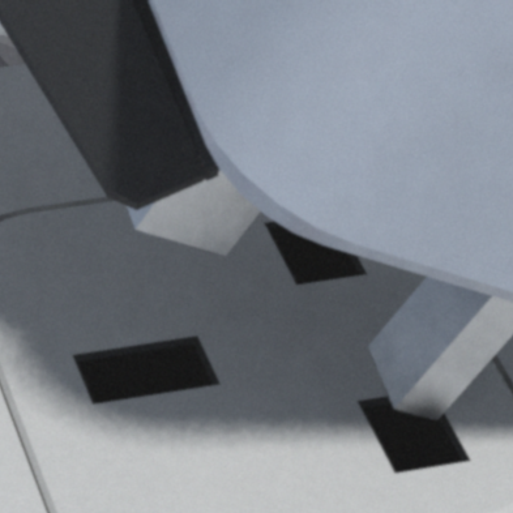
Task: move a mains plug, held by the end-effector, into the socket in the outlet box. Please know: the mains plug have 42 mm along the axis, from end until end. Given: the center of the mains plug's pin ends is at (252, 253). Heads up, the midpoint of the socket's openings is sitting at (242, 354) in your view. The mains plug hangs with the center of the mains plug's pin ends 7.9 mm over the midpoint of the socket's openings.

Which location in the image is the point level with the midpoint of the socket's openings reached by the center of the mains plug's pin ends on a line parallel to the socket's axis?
(245, 335)

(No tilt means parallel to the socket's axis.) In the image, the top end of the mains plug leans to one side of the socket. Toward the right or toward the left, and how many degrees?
Toward the right, 28.8°

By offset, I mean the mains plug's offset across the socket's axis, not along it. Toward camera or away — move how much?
2.2 mm toward the camera.

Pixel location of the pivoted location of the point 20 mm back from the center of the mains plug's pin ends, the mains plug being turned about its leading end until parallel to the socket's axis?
(273, 24)

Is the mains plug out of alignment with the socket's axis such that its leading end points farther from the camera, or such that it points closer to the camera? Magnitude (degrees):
Closer, 4.8 deg

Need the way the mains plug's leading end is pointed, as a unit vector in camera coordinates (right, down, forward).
[-0.50, 0.66, 0.56]

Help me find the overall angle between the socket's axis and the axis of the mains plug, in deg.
29.2 deg
